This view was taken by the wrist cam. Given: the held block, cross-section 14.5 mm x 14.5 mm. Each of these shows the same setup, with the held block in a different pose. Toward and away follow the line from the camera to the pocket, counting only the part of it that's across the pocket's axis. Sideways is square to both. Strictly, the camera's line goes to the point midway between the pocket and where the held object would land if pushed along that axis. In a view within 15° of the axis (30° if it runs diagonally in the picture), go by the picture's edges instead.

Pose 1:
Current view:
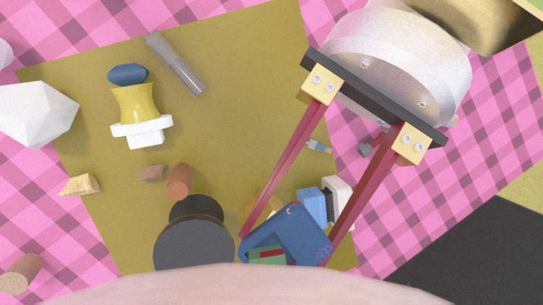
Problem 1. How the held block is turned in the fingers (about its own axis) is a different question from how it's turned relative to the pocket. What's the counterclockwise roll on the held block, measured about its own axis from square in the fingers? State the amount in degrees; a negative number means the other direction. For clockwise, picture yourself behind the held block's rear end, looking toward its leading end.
6
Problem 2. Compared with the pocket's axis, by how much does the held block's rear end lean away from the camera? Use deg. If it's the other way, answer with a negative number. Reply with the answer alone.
-4
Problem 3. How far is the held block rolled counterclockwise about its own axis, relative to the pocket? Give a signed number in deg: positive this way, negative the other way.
-29
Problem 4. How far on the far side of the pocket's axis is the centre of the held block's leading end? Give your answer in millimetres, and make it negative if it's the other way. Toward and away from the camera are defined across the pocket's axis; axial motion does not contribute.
1.4
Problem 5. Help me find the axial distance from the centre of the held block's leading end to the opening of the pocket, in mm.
2.5

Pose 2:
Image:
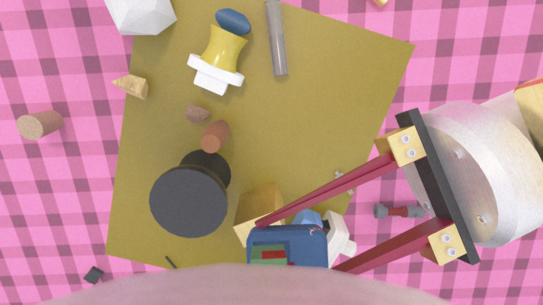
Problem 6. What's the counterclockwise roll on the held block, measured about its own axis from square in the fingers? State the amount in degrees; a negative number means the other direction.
0
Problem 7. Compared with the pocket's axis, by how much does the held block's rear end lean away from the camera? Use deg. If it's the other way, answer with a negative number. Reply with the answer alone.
0
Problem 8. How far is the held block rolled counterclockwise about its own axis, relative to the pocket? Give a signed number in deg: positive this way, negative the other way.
0
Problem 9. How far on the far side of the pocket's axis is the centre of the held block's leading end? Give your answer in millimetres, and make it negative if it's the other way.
-1.6
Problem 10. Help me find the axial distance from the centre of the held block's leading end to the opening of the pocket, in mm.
7.0

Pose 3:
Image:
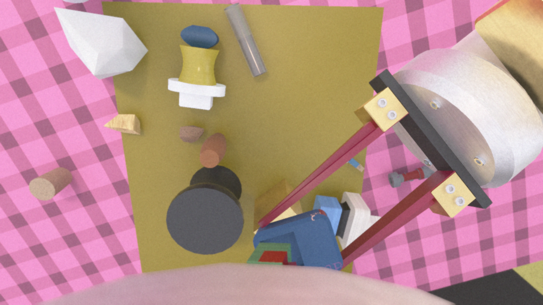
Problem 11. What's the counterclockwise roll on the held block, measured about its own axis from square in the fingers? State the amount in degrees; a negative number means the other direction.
1
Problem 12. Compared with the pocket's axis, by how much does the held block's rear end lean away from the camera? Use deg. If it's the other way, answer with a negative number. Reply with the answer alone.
7
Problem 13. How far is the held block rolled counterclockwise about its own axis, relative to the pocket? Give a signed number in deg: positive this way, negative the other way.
-15
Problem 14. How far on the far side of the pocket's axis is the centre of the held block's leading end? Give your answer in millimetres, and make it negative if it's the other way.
-0.4
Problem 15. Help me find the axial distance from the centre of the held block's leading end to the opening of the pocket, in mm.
8.7

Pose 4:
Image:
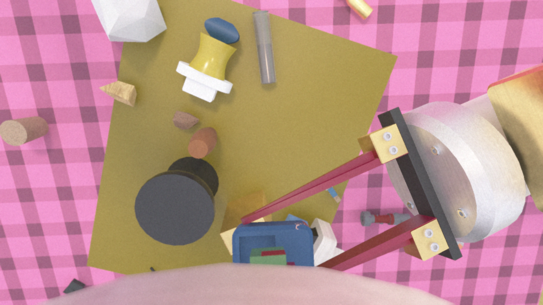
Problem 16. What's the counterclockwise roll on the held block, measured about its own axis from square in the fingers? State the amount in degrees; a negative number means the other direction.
1
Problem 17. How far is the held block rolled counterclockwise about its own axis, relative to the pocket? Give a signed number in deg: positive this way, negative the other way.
1
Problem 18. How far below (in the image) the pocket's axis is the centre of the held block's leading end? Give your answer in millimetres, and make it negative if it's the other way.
2.4
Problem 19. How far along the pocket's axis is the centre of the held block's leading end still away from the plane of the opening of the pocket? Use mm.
Can't tell exactly when looking along the axis: probably 0 to 15 mm. A side view would help.

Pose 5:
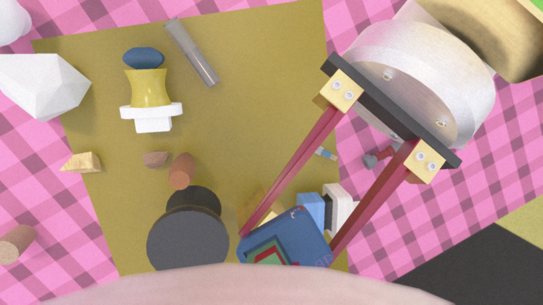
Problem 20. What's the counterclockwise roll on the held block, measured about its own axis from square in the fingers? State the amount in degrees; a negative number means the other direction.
27
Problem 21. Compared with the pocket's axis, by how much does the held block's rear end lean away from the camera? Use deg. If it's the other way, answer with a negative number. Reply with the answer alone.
0
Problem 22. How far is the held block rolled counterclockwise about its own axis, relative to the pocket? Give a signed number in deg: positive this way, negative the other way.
0
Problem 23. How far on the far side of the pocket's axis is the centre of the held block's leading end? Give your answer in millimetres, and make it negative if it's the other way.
0.2
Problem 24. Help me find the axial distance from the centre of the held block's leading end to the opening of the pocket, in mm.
0.2

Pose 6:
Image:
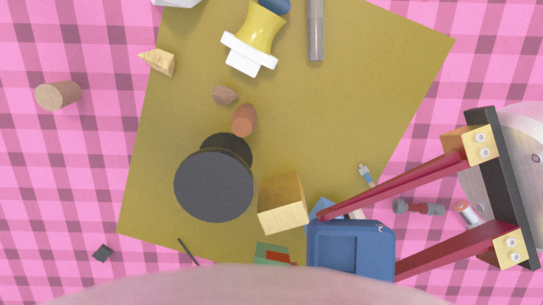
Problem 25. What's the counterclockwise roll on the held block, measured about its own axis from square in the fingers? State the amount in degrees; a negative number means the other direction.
-13
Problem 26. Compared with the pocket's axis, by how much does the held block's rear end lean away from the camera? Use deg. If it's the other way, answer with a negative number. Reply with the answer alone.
0
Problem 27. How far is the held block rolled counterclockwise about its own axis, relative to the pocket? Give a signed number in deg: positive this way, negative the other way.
-10
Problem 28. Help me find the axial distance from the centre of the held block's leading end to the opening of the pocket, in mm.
0.2

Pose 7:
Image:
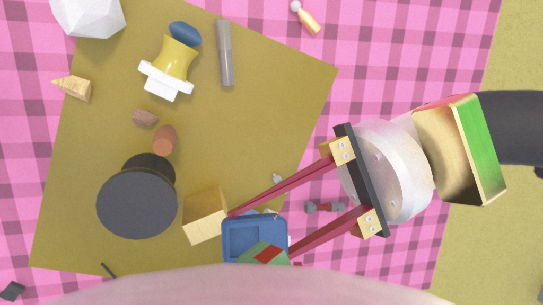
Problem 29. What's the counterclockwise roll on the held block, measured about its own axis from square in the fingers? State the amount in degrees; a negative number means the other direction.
25
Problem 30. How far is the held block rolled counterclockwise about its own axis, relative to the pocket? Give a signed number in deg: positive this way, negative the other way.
25
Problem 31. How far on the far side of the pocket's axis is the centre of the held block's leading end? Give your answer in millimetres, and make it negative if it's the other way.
-1.6
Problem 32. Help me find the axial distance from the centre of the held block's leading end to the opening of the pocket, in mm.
42.6

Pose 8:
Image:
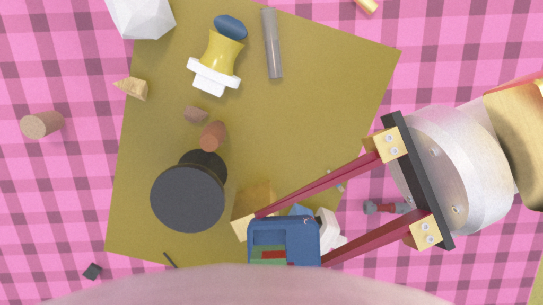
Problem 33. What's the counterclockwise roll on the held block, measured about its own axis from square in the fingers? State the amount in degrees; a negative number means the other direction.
0
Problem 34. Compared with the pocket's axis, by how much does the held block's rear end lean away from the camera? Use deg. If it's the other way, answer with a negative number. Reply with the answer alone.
0
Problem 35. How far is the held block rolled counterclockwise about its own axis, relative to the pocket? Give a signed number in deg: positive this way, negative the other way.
0
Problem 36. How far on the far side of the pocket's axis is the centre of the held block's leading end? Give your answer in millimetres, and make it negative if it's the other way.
0.0
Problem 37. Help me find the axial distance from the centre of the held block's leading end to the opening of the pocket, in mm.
23.6
